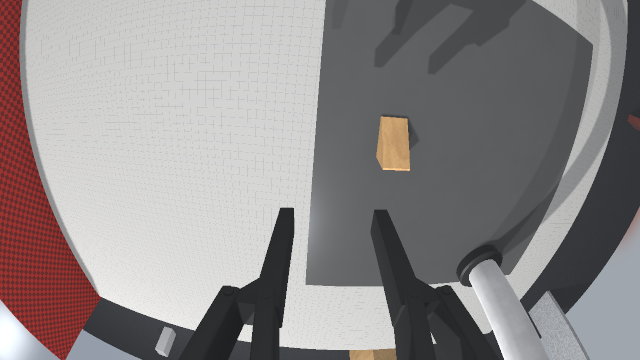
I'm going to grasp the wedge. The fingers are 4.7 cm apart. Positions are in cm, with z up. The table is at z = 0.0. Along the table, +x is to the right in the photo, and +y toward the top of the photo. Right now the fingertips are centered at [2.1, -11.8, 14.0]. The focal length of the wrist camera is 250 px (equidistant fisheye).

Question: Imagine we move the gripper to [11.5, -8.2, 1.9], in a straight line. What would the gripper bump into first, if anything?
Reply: Nothing
